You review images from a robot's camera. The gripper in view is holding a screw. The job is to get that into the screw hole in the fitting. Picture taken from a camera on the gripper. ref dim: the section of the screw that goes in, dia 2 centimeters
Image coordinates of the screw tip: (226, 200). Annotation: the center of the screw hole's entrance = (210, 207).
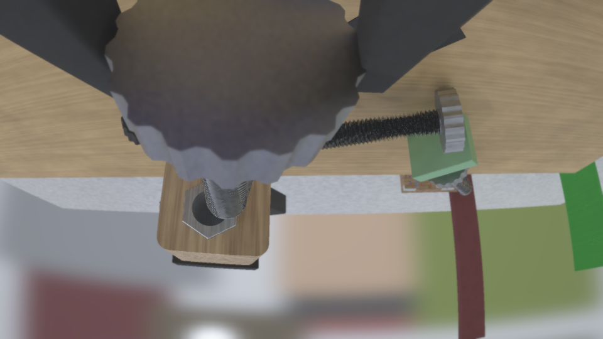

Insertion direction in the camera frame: [-0.23, 0.33, 0.92]
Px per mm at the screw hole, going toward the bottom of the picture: 1.8
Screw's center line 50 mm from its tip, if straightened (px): (228, 161)
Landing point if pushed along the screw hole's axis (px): (226, 211)
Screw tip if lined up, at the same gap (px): (208, 196)
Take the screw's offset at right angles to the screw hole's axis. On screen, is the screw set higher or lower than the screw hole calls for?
lower
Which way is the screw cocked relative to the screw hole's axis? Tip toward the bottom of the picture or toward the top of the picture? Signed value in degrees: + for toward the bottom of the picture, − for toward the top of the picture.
0
